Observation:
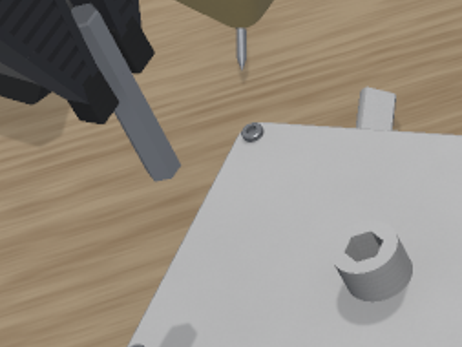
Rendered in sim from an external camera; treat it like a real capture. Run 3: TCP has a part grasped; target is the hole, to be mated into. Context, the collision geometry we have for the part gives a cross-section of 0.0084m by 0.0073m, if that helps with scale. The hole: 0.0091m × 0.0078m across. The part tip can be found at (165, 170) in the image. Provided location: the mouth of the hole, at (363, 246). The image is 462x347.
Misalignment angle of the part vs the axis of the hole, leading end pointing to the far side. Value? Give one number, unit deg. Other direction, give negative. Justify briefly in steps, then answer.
Leading end at (165, 170)
50 mm back along its center line: (82, 19)
If it were straight, that would be at (73, 20)
The difference has a component of 2.9 px to the near side
At about 2.64 px/mm, that's 2.9 / 2.64 = 1.1 mm
Its back end leans asin(1.1 / 50) = 1° that way, so its leading end points to the far side
Final answer: 1
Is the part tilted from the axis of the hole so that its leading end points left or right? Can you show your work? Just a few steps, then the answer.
Leading end at (165, 170)
50 mm back along its center line: (82, 19)
If it were straight, that would be at (73, 20)
The difference has a component of 8.5 px right
At about 4.59 px/mm, that's 8.5 / 4.59 = 1.9 mm
Its back end leans asin(1.9 / 50) = 2° that way, so its leading end points left
Final answer: left
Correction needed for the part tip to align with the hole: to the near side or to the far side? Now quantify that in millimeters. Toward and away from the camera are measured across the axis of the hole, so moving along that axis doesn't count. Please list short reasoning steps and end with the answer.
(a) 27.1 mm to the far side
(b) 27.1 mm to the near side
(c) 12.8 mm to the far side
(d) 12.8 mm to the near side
Leading end at (165, 170), hole at (363, 246)
Gap along the axis ≈ 24.0 mm
Pushed straight in, it lands at (205, 235)
Its miss has a component of 83.7 px to the far side
Scale that way ≈ 3.09 px/mm
Offset = 83.7 / 3.09 = 27.1 mm
Final answer: b
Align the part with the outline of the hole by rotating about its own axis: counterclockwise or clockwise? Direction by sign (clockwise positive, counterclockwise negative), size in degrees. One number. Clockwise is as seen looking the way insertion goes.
-7
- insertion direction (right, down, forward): [0.50, 0.70, 0.50]
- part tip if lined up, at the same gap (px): (325, 176)
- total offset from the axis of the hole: 40.6 mm
